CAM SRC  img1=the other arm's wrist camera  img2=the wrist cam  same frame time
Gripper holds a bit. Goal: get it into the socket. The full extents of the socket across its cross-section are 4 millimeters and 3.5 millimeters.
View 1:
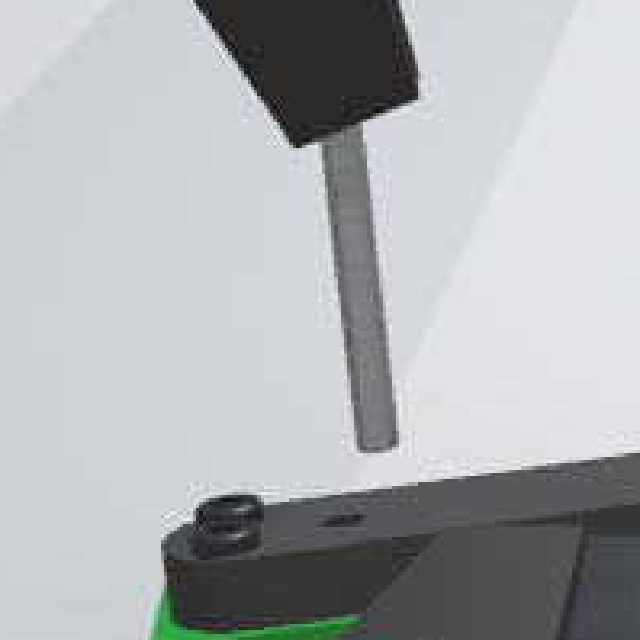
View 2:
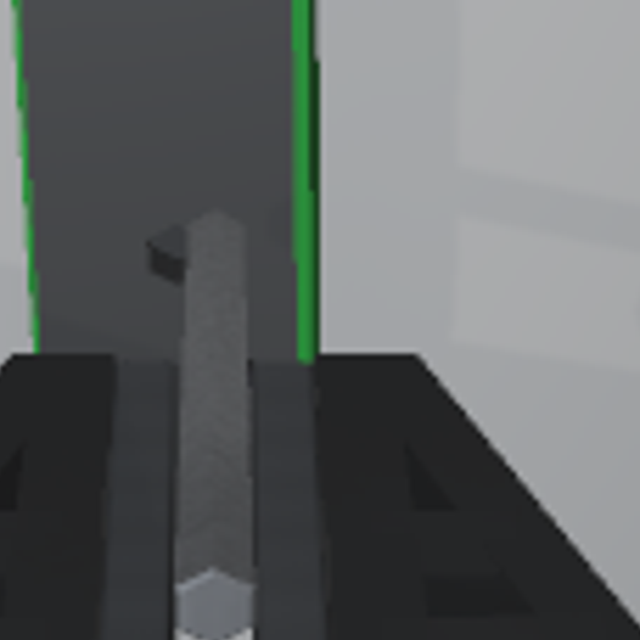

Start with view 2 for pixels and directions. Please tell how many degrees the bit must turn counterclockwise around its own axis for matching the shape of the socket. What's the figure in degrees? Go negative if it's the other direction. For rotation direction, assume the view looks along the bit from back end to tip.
1
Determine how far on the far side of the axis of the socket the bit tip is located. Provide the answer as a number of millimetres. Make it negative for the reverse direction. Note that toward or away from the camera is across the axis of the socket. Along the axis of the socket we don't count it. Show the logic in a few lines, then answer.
View 2: tip at (215, 237), socket at (176, 255)
View 1: tip at (378, 449), socket at (344, 520)
Let g be the gap along the axis, d the offset away from view 2's camera, and s the offset to the right in view 2
s ≈ 2.2 mm
In view 2 it looks -1.1 mm out along the axis: 0.37 g + 0.93 d - 0.02 s = -1.1
In view 1 it looks 5.5 mm out along the axis: 0.96 g + 0.03 d - 0.27 s = 5.5
Solving: g = 6.5 mm, d = -3.7 mm
Answer: -3.7
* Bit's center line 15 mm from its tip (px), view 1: (358, 276)
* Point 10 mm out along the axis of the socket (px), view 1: (330, 407)
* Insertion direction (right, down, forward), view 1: [0.08, 0.98, 0.16]
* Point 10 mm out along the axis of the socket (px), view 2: (173, 322)
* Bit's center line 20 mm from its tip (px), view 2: (215, 392)
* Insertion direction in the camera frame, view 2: [0.00, -0.28, 0.96]
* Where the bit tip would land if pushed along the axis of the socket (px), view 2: (216, 198)
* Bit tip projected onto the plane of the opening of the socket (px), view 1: (387, 522)
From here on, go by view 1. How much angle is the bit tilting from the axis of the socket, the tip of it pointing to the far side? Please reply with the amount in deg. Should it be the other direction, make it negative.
0
